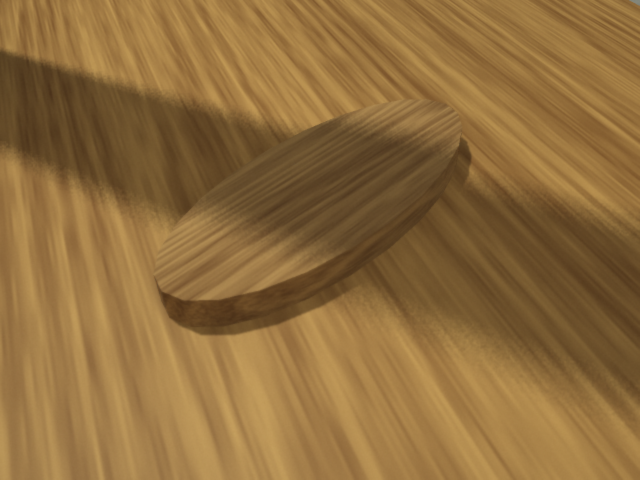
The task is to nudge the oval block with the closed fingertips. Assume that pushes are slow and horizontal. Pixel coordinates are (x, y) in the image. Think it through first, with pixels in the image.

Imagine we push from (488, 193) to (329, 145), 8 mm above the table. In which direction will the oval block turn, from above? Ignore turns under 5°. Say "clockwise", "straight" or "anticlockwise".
Center of mass: (326, 196)
Looking along the push, its line passes 31 mm right of the center of mass.
Pushing on the right turns it counterclockwise.
Answer: anticlockwise
